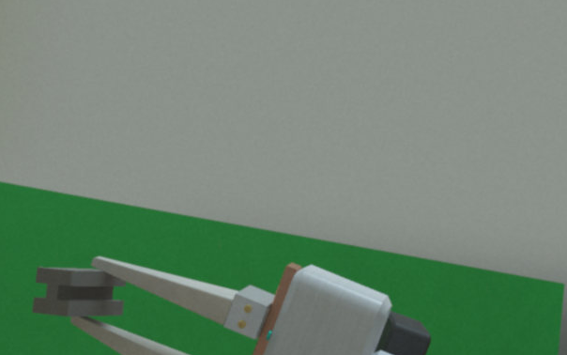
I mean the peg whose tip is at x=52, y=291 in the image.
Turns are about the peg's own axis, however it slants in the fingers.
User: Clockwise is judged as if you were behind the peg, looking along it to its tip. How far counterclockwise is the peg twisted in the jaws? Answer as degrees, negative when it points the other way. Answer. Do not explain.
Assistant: -19
